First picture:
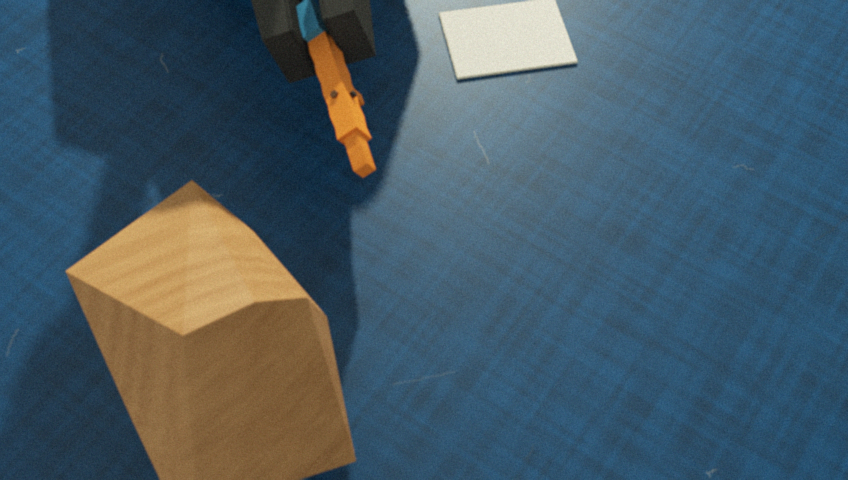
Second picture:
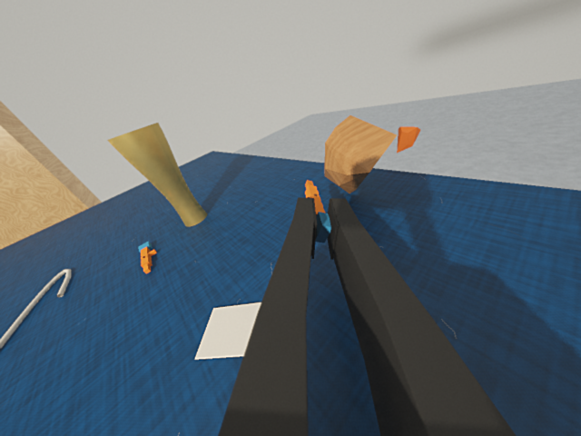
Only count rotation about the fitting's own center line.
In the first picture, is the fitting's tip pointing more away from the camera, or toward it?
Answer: toward
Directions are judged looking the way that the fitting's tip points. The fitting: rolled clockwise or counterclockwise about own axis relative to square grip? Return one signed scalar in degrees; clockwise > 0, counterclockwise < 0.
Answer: +17
